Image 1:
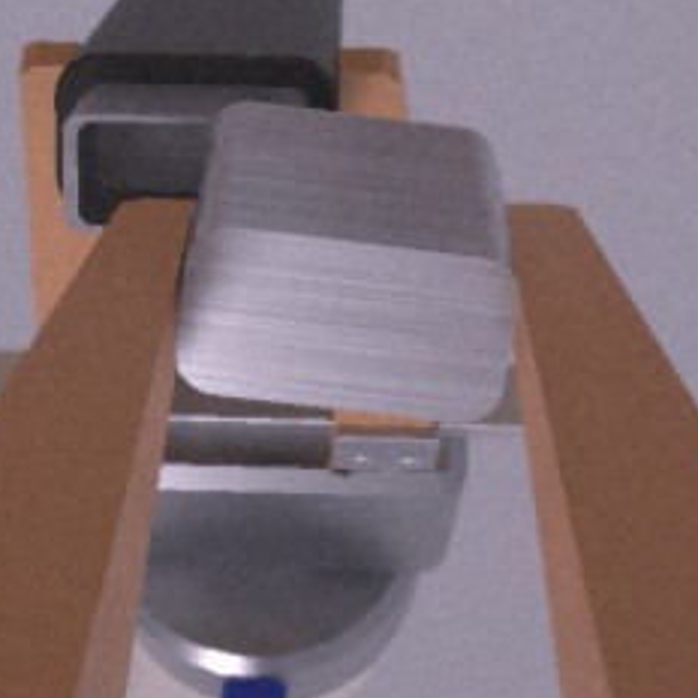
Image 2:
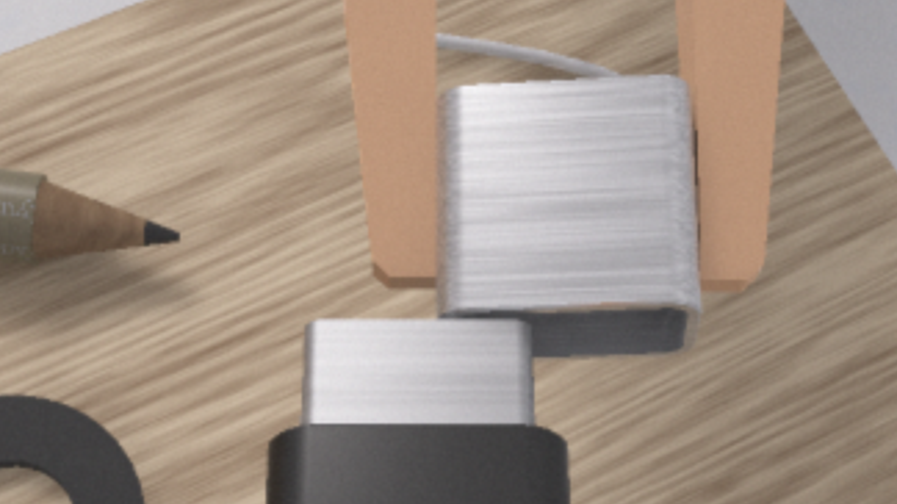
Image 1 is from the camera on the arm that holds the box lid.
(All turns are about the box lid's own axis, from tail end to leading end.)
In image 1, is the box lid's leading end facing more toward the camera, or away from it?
Away

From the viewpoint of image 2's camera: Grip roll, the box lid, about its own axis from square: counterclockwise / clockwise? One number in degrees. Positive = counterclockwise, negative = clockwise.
7

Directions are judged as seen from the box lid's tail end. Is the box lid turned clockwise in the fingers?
Yes
